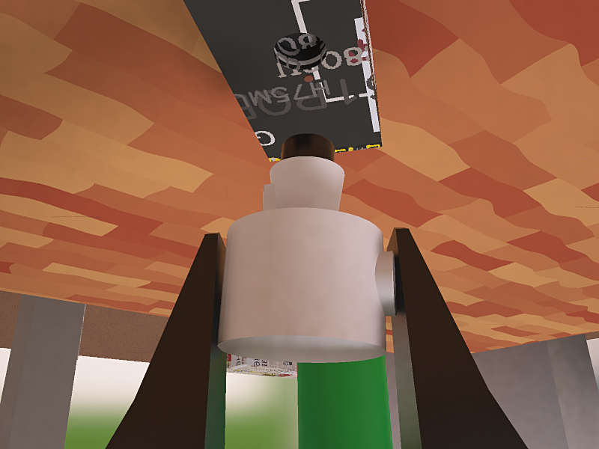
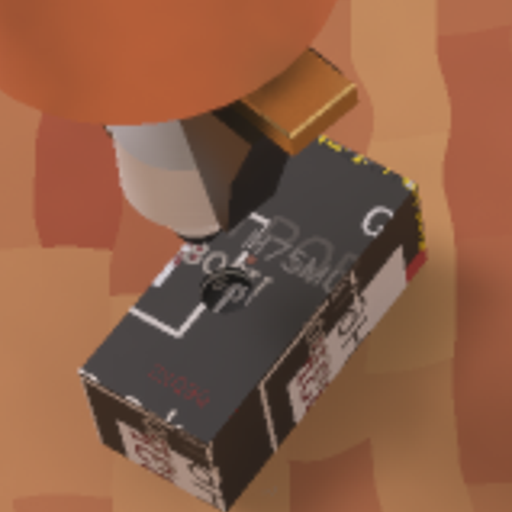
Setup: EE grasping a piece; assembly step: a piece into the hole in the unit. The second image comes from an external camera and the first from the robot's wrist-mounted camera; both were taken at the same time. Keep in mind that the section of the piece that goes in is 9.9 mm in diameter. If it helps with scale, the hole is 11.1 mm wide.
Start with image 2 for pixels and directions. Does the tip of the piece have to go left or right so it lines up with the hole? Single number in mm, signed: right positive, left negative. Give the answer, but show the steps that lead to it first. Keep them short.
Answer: Tip at (198, 224), hole at (226, 290)
Gap along the axis ≈ 24.6 mm
Pushed straight in, it lands at (215, 294)
Its miss has a component of 12.0 px left
Scale that way ≈ 5.04 px/mm
Offset = 12.0 / 5.04 = 2.4 mm
So: 2.4
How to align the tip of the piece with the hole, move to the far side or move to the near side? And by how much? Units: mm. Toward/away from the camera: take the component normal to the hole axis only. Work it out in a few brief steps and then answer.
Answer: Image 2: tip at (198, 224), hole at (226, 290)
Image 1: tip at (308, 146), hole at (300, 52)
Let g be the gap along the axis, d the offset away from image 2's camera, and s the offset to the right in image 2
s ≈ -2.4 mm
In image 2 it looks 13.6 mm out along the axis: 0.56 g + 0.83 d = 13.6
In image 1 it looks 1.0 mm across the axis (right is positive): 0.85 d - 0.52 s = 1.0
Solving: g = 24.7 mm, d = -0.3 mm
So: far side, 0.3 mm
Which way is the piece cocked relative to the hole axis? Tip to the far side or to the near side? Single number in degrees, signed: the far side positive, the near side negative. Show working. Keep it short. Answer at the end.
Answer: Tip at (198, 224)
20 mm back along its center line: (191, 165)
If it were straight, that would be at (184, 163)
The difference has a component of 2.6 px to the near side
At about 4.27 px/mm, that's 2.6 / 4.27 = 0.6 mm
Its rear end leans asin(0.6 / 20) = 2° that way, so its tip points to the far side
So: 2
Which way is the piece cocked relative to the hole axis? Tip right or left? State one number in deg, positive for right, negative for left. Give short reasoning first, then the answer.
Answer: Tip at (198, 224)
20 mm back along its center line: (191, 165)
If it were straight, that would be at (184, 163)
The difference has a component of 5.9 px right
At about 5.36 px/mm, that's 5.9 / 5.36 = 1.1 mm
Its rear end leans asin(1.1 / 20) = 3° that way, so its tip points left
So: -3
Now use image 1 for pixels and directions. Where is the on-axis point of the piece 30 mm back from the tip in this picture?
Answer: (303, 304)
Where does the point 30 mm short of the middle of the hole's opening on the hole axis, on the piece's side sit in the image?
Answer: (303, 178)
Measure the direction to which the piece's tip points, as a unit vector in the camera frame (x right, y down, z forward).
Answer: [0.03, -0.93, 0.38]
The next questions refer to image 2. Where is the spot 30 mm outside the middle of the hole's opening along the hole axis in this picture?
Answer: (206, 204)
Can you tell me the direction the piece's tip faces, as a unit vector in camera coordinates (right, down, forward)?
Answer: [-0.04, 0.54, 0.84]
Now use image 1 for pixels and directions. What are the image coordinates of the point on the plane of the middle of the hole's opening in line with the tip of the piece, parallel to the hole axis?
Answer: (304, 44)
